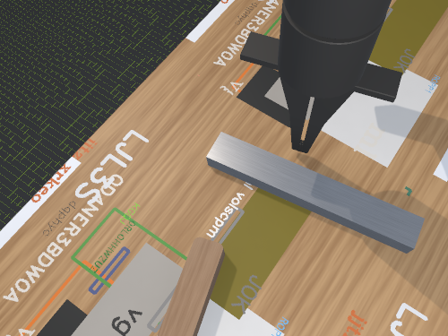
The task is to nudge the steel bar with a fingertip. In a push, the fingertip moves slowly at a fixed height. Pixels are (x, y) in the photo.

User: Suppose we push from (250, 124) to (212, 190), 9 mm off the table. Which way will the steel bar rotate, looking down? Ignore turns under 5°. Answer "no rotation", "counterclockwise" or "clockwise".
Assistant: counterclockwise
